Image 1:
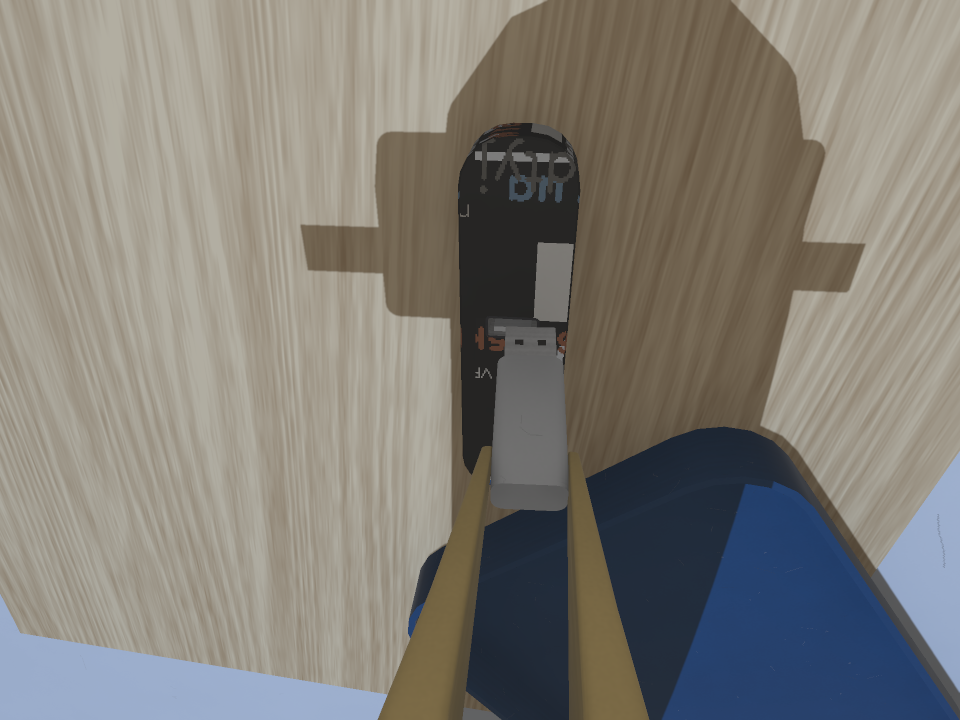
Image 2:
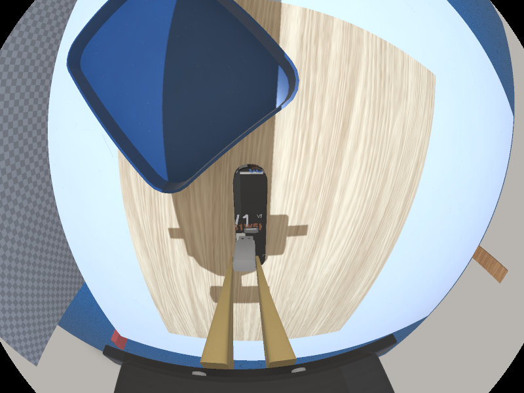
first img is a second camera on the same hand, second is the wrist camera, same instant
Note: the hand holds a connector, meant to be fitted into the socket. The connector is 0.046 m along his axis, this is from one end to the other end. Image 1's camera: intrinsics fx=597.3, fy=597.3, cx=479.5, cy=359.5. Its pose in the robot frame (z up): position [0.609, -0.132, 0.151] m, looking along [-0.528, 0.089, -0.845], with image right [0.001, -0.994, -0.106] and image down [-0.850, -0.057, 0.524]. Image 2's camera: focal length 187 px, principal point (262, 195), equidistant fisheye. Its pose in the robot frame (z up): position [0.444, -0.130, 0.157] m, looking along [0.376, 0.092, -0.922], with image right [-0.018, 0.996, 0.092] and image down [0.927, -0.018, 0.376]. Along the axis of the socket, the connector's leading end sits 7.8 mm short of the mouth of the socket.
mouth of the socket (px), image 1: (512, 327)
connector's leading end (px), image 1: (530, 333)
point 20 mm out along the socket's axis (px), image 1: (506, 369)
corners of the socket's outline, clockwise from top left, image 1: (488, 317), (537, 320), (536, 337), (487, 335)
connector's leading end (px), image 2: (246, 238)
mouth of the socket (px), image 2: (251, 230)
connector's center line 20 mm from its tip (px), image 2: (245, 248)
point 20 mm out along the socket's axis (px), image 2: (252, 243)
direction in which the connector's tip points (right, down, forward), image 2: [-0.05, -0.17, 0.98]
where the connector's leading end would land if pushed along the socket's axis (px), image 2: (245, 233)
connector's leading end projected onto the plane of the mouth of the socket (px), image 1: (531, 318)

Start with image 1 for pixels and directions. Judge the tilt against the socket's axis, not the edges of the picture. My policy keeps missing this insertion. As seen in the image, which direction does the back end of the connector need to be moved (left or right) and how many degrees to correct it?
Left, 3 degrees

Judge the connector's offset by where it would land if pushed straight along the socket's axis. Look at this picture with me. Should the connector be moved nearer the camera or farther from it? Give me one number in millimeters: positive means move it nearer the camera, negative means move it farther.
-3 mm

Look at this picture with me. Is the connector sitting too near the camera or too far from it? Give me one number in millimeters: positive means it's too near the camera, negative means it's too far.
+3 mm

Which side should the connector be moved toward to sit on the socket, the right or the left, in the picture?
left

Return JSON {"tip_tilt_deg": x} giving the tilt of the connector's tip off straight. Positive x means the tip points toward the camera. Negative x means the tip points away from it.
{"tip_tilt_deg": 12}
